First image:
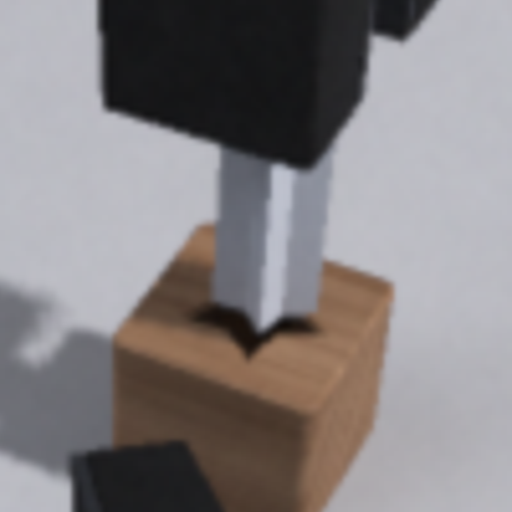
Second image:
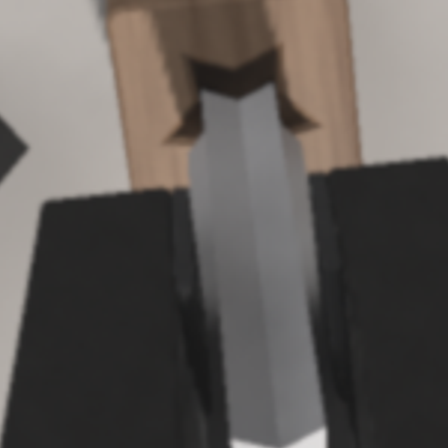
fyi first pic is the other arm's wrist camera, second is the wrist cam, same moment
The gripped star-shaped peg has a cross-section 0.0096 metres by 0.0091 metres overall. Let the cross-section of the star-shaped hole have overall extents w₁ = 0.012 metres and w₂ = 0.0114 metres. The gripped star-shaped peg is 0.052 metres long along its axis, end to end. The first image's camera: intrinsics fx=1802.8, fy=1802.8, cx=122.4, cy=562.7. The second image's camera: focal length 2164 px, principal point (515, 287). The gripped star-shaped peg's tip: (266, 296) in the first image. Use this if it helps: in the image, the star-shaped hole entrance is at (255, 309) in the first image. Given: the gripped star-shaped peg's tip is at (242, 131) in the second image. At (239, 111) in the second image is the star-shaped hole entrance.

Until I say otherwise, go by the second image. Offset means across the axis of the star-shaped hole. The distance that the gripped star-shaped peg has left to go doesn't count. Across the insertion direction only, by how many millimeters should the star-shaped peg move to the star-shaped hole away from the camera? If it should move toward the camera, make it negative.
-0.9 mm
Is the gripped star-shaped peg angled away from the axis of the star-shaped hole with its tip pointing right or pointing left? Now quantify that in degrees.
0 degrees
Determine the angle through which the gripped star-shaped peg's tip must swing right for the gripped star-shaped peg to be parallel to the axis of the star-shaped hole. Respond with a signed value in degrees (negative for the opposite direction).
0
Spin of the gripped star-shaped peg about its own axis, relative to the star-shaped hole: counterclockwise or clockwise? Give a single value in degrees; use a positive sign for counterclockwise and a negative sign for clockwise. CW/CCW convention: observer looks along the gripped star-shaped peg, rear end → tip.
0
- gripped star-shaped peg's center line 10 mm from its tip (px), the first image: (273, 209)
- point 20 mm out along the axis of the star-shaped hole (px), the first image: (269, 129)
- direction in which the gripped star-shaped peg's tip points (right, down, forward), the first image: [0.00, 0.65, 0.76]
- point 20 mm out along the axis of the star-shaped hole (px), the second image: (252, 223)
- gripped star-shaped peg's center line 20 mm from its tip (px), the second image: (256, 246)
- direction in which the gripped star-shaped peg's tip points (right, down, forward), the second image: [-0.16, -0.50, 0.85]
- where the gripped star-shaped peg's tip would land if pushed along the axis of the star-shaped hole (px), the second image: (241, 120)
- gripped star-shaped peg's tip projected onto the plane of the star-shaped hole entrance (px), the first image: (264, 312)
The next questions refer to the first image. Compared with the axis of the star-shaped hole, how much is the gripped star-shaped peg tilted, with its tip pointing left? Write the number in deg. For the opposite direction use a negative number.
0
